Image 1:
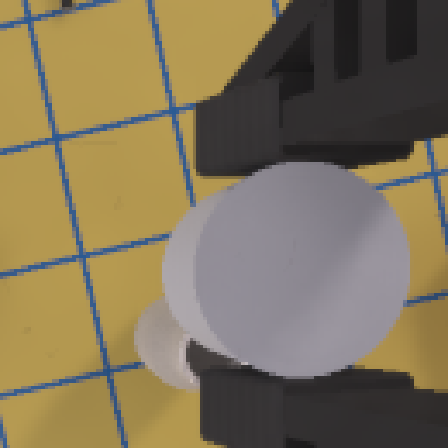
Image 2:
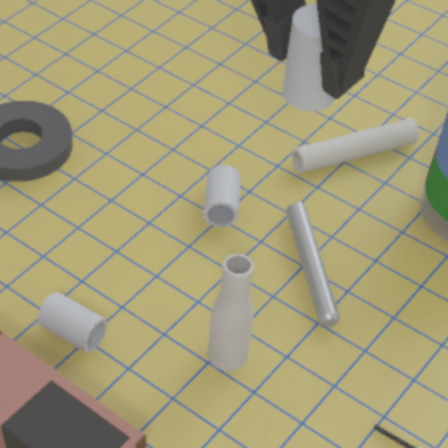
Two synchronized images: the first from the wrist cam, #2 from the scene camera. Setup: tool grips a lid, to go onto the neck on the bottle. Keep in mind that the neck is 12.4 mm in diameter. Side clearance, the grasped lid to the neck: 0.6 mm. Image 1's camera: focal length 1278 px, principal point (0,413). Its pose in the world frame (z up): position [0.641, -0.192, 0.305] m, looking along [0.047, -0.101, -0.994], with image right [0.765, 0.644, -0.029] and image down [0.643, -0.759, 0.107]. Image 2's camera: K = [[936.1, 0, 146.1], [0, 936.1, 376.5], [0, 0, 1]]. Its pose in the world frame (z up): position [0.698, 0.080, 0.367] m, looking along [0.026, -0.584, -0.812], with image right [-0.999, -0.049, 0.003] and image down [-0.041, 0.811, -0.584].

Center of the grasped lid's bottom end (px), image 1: (247,272)
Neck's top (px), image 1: (215,353)
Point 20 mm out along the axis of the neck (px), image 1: (233,361)
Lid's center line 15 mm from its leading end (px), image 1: (274,271)
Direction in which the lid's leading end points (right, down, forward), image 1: [0.03, -0.10, 0.99]
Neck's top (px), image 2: (238,264)
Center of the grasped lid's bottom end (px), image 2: (308,94)
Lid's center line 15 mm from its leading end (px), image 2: (315,55)
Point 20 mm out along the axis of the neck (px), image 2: (242,229)
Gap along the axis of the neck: 88.1 mm
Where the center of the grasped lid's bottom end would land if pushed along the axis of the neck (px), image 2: (277,274)
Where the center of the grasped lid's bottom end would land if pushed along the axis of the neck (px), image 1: (163,273)
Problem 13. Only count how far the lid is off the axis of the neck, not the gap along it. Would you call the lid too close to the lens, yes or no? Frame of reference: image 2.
Yes
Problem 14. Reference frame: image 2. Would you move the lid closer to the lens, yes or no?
No
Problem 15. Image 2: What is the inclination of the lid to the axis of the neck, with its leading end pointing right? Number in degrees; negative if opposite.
0
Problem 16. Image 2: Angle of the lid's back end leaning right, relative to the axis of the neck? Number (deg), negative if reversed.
0
